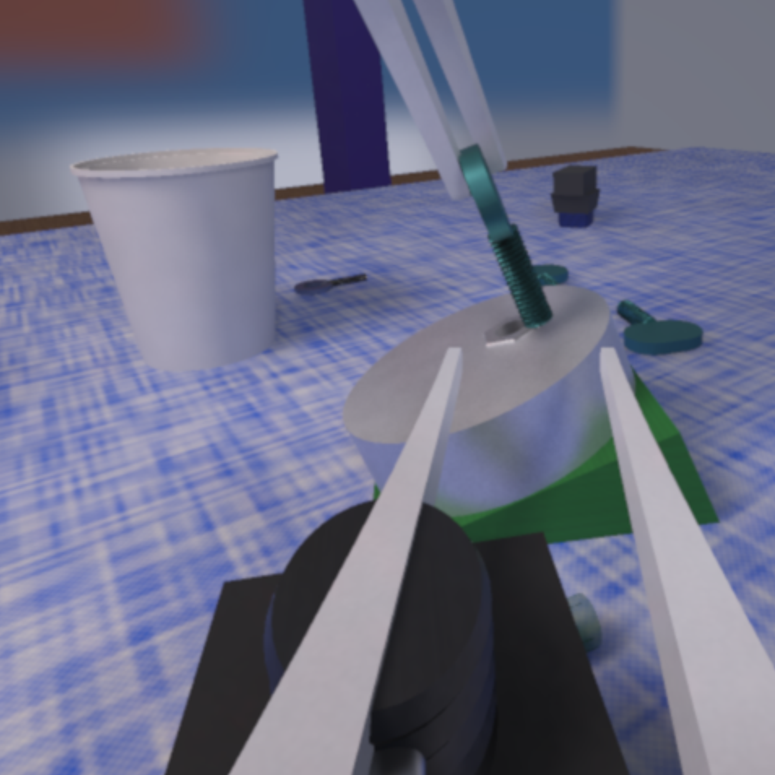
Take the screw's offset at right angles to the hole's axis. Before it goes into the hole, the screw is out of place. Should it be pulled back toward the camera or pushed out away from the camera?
Pushed out
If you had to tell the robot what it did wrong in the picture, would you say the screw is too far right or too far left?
I'd say it's too far right.
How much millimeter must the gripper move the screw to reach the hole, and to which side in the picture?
7 mm to the left
